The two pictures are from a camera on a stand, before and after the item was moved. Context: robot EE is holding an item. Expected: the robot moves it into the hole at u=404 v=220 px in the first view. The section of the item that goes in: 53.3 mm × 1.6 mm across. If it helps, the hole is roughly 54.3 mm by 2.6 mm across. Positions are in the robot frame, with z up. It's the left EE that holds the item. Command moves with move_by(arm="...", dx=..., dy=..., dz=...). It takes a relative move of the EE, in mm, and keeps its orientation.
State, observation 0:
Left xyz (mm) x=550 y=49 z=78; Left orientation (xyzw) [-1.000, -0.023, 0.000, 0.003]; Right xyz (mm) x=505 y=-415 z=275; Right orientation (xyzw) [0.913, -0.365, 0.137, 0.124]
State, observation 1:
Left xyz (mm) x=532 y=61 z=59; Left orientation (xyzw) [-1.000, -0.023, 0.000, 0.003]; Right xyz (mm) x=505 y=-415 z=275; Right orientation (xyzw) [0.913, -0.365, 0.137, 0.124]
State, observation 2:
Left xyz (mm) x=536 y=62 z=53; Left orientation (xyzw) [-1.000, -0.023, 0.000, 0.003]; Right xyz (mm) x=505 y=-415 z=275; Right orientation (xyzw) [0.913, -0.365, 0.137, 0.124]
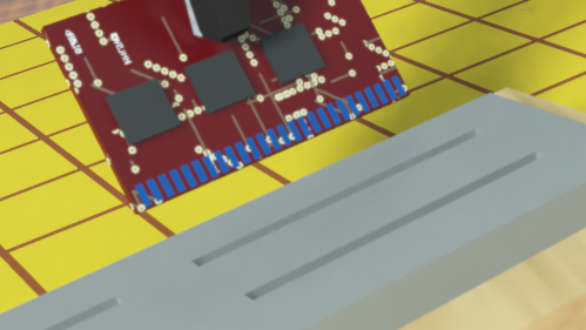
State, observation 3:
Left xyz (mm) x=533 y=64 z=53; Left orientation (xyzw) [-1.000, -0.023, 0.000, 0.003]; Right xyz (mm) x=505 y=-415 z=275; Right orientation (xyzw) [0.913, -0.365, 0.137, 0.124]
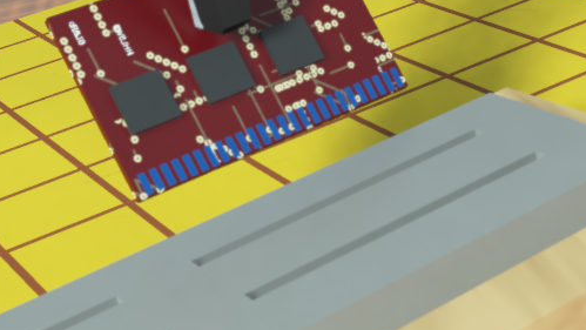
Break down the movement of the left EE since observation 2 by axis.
x=-3 y=2 z=0
